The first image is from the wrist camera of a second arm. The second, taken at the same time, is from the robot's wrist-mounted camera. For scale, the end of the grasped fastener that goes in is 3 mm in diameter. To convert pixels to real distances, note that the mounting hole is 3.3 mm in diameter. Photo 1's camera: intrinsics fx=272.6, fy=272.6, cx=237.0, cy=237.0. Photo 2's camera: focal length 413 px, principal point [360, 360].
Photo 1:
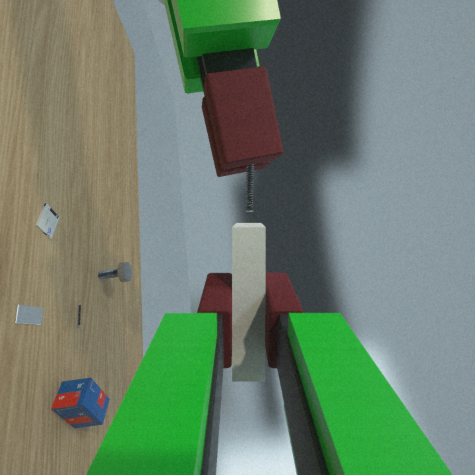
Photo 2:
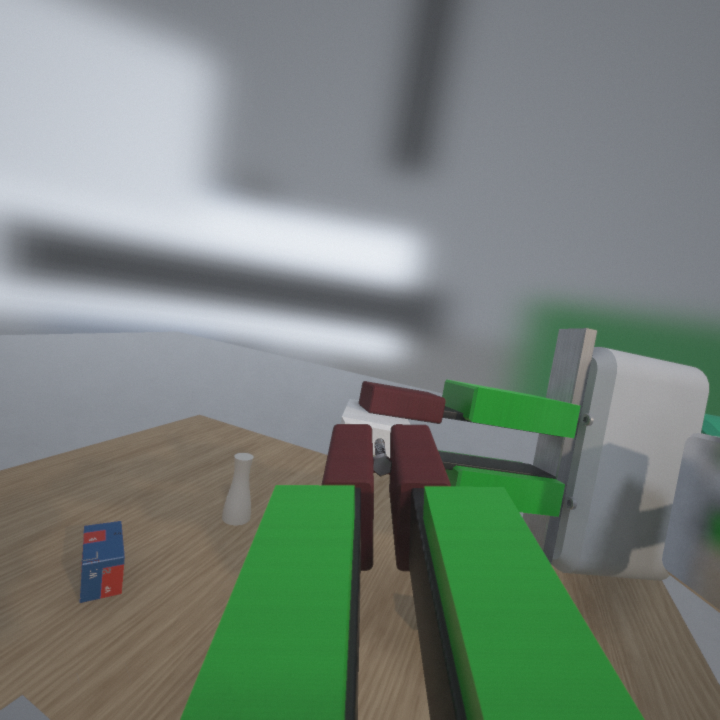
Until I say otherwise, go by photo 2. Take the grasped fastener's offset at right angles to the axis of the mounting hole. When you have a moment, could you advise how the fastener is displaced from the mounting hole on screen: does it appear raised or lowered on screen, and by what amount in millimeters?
Raised, 1 mm

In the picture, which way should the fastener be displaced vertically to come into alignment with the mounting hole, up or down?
Down
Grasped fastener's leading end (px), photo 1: [249, 211]
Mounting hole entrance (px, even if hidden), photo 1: [247, 223]
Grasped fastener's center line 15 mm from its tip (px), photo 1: [250, 171]
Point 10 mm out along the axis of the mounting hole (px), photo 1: [247, 196]
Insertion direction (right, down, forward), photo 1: [0.00, 1.00, 0.04]
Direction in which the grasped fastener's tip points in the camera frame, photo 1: [-0.01, 1.00, 0.03]
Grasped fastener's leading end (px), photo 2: [379, 443]
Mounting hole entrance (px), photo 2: [379, 443]
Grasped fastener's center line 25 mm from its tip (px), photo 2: [381, 464]
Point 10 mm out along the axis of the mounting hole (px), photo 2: [380, 450]
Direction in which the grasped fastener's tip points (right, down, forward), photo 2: [0.02, 0.00, 1.00]
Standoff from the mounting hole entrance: 4 mm
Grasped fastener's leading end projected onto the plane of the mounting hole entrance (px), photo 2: [379, 440]
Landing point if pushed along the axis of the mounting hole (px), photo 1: [249, 223]

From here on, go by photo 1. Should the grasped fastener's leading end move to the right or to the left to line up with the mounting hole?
Left

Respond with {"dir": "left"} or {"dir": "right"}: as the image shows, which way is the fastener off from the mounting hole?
{"dir": "right"}
